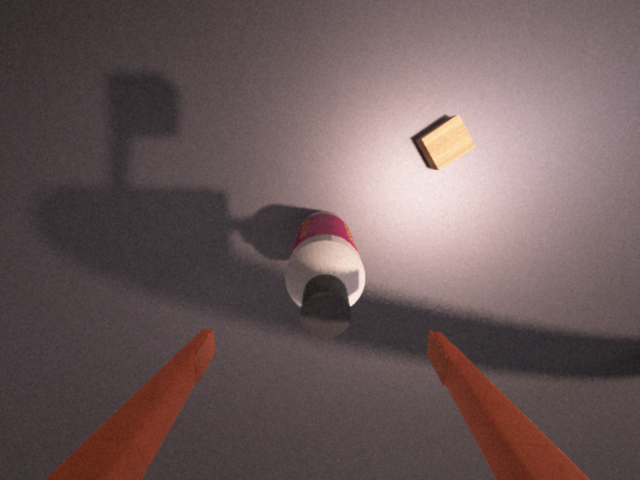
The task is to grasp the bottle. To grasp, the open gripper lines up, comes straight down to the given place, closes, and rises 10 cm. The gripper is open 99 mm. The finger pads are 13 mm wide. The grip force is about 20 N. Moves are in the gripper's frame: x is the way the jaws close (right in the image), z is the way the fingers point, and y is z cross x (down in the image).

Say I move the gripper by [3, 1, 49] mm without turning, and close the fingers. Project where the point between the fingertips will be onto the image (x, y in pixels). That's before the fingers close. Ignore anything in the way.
[326, 295]

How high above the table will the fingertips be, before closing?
140 mm

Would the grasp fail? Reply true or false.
false

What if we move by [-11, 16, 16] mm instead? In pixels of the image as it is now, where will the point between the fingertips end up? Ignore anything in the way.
[299, 348]

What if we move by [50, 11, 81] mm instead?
[388, 287]

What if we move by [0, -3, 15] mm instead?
[321, 317]
